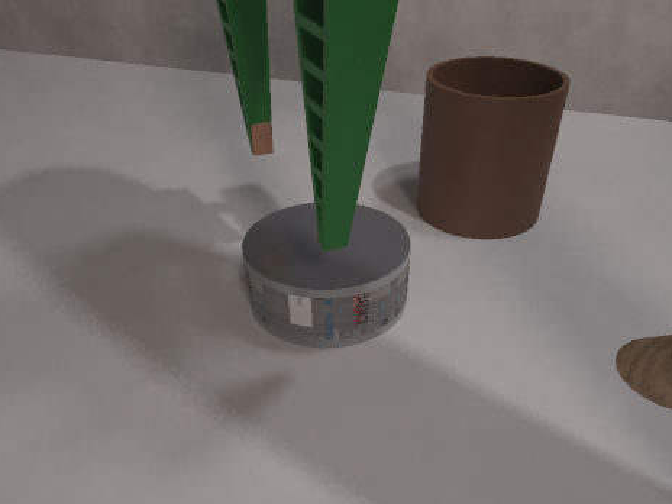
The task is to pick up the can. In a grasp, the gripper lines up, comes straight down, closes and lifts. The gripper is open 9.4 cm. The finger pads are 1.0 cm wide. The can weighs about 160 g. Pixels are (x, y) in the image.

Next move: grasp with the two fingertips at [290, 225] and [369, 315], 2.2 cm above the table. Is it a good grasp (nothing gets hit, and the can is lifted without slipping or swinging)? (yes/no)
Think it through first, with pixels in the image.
Way in: clear.
The fingers overlap it by 1.3 cm from their tips.
Width at the pads: 8.4 cm
Once gripped, the pads press on it head-on.
Weight: about 160 g
Center of mass: [327, 269], 0.2 cm horizontally from the middle of where it's gripped
The pads can hold that.
Answer: yes
